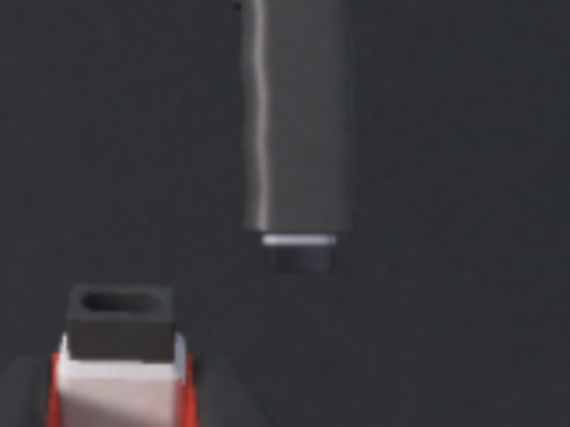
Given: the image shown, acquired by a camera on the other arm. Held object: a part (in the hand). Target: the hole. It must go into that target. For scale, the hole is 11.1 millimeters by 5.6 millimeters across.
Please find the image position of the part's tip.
[299, 270]

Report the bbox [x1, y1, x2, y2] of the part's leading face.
[265, 268, 333, 272]

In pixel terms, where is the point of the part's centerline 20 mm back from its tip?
[298, 128]

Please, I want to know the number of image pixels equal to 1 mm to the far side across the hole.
3.6

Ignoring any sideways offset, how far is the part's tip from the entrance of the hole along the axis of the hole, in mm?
4.0 mm

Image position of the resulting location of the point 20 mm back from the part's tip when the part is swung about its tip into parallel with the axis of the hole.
[314, 135]

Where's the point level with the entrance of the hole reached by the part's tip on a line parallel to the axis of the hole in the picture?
[296, 295]

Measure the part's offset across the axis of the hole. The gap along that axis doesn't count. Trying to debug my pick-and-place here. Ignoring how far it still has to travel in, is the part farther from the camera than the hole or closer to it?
Farther

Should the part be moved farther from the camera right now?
No

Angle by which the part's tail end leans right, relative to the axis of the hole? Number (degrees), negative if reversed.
-4

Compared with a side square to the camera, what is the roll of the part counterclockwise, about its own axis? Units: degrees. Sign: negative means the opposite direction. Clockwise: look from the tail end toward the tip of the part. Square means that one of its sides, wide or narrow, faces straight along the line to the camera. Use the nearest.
5

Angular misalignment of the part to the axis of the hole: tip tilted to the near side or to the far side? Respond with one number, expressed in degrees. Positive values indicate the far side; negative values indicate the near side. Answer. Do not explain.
-20

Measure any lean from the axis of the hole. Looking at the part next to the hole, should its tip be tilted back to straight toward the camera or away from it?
Its tip should be tilted back away from the camera.

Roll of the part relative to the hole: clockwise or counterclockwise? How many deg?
4° clockwise
